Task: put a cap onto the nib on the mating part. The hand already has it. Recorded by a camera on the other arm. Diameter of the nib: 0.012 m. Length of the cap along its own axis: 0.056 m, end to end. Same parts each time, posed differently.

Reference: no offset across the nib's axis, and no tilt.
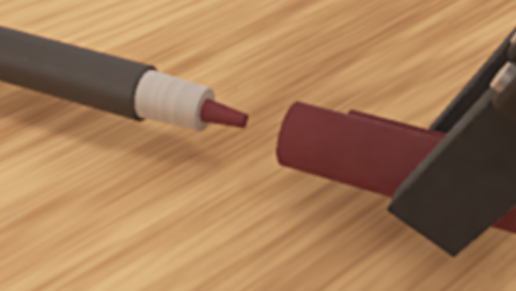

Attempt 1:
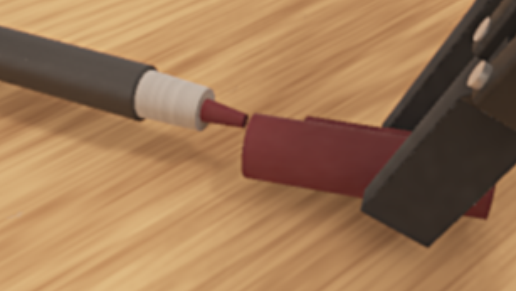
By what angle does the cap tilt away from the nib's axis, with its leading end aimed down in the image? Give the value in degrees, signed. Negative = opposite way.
6
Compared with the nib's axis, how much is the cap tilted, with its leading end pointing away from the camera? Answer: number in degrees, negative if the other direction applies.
-8
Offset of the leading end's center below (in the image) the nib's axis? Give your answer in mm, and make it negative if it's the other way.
5.3
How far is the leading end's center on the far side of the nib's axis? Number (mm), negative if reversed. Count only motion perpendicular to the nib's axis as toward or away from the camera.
-1.2
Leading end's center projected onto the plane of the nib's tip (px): (237, 142)

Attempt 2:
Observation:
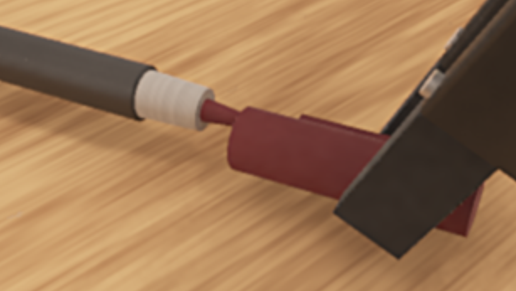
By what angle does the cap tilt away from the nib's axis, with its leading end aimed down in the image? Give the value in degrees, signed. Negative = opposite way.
1
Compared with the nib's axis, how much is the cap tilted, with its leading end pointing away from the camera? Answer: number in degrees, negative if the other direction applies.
0
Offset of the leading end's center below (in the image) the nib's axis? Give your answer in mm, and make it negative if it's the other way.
4.1
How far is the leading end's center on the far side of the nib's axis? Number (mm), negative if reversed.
-1.8
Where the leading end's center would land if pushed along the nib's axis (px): (238, 137)

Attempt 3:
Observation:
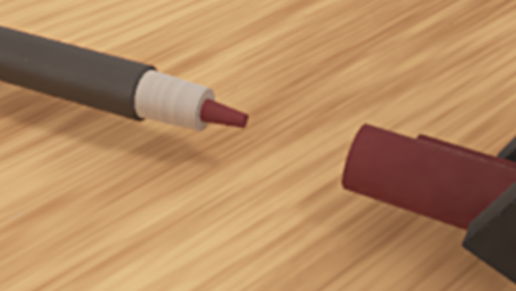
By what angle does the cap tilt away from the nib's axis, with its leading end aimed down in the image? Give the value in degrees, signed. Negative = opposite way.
-2
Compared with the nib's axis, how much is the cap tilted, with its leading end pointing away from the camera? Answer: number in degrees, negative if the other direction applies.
-1
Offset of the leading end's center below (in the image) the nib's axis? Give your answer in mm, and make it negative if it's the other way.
1.0
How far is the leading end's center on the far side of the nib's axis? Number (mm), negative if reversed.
-2.5
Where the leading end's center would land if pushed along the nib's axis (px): (240, 124)

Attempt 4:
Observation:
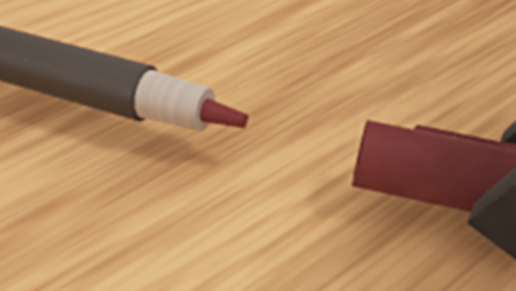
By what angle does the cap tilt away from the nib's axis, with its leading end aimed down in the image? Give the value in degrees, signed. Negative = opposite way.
3
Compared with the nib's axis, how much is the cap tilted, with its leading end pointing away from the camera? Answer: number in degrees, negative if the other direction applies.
-14
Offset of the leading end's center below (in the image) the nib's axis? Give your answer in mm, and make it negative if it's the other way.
0.1
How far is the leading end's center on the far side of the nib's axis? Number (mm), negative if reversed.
-0.2
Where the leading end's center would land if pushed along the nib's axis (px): (244, 121)
